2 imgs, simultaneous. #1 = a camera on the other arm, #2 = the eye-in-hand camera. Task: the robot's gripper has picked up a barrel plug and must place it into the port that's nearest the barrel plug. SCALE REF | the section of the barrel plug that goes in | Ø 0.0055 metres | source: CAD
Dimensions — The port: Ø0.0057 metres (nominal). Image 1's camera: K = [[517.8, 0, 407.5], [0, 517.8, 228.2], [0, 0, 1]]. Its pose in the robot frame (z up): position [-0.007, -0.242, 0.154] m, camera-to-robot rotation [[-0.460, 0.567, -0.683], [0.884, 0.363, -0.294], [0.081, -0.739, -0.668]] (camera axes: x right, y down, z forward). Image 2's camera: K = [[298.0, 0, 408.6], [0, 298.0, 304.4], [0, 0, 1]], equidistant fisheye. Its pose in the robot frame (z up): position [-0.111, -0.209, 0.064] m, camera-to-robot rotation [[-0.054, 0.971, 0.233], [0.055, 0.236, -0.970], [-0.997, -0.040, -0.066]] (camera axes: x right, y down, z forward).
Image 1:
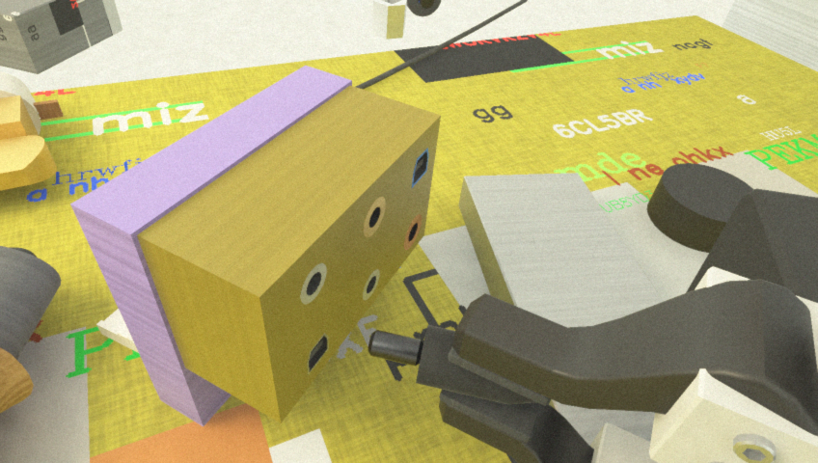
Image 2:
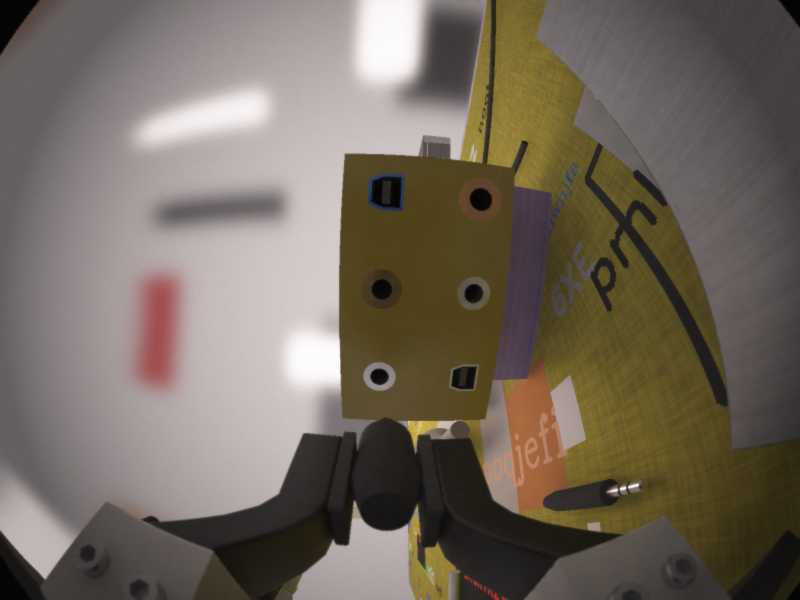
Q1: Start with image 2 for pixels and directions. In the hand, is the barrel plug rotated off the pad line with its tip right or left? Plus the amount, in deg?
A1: Left, 1 deg

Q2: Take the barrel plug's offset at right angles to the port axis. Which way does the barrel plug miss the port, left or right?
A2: right

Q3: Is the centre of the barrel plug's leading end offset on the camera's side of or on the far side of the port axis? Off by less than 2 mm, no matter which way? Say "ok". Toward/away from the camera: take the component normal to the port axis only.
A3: Far side

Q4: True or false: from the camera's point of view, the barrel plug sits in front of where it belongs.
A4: False

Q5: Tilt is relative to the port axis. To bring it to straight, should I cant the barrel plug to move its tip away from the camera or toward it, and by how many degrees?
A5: Tip toward the camera, 16°

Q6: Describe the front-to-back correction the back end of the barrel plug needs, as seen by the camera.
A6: Leaning away from the camera

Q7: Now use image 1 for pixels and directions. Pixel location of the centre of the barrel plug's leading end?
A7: [370, 341]

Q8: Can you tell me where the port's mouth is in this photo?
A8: [313, 283]

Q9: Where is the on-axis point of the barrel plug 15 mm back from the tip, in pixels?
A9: [441, 358]

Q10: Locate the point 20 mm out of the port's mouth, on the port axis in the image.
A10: [392, 321]

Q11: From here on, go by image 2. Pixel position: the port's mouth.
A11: [379, 376]

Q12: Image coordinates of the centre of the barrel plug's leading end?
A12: [386, 426]

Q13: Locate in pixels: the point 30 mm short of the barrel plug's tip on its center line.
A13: [386, 488]

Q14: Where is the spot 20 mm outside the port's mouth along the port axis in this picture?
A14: [376, 413]

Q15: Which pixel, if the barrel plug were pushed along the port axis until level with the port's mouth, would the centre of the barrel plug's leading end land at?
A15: [386, 392]

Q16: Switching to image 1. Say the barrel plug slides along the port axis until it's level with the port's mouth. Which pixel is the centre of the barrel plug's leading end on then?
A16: [299, 307]

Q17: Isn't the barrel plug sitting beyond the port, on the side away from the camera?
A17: No

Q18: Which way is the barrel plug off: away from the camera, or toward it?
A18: toward

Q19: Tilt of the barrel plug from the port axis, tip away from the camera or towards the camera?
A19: Towards
